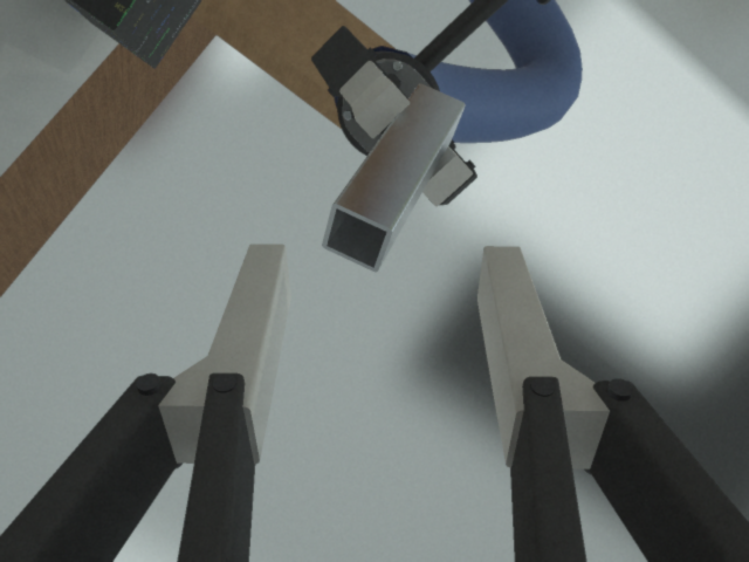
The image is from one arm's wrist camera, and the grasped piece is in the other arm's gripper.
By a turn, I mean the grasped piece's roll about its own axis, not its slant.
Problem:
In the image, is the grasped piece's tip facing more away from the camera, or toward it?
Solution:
toward

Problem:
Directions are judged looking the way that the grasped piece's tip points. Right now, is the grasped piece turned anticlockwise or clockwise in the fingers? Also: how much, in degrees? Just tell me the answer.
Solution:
clockwise, 28 degrees

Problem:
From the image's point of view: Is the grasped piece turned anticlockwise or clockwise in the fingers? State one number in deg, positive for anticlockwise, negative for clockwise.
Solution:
+28

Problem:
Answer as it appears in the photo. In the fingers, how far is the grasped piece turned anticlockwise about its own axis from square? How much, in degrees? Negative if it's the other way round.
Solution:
+28

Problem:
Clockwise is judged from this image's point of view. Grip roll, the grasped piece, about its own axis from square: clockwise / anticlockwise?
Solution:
anticlockwise
